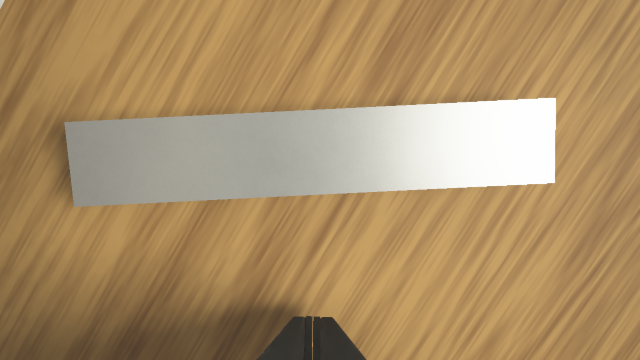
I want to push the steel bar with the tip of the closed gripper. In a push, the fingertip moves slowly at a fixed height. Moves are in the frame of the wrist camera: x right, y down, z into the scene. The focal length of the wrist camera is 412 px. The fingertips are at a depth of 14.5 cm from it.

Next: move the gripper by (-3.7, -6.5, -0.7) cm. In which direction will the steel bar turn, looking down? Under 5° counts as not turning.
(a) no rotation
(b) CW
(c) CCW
b

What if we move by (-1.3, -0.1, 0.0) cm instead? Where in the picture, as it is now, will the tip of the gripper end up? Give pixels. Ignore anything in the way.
(275, 321)
